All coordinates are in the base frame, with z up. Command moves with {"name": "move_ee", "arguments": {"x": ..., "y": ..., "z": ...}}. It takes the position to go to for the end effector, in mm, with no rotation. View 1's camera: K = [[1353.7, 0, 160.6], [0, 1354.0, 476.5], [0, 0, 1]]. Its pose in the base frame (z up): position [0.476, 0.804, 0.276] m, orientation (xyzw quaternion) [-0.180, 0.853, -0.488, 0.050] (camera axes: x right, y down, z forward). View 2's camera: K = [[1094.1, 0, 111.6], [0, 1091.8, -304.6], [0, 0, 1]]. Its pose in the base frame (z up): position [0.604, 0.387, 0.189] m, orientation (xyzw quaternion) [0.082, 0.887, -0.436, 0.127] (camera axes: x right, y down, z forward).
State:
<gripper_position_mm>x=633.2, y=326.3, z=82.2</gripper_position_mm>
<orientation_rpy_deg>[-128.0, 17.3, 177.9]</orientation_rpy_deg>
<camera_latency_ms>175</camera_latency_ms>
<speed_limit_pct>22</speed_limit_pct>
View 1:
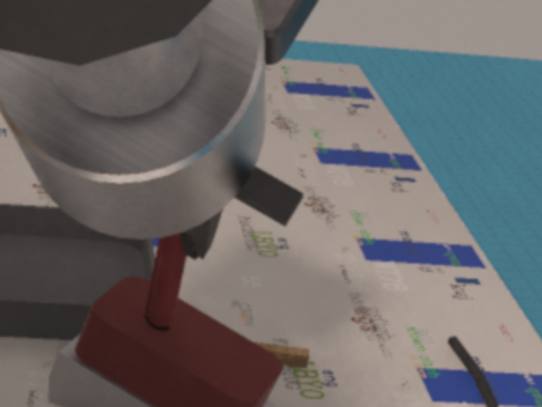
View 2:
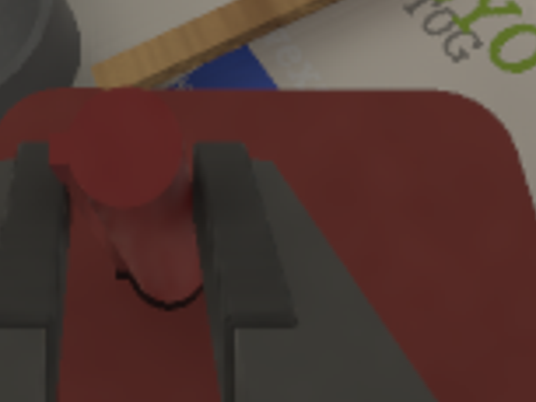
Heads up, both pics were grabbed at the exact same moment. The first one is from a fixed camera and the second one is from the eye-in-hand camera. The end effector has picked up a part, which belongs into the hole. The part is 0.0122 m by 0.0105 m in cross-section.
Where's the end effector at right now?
x=633.2, y=326.3, z=82.2
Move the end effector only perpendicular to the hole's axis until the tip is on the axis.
{"name": "move_ee", "arguments": {"x": 633.3, "y": 326.3, "z": 82.2}}
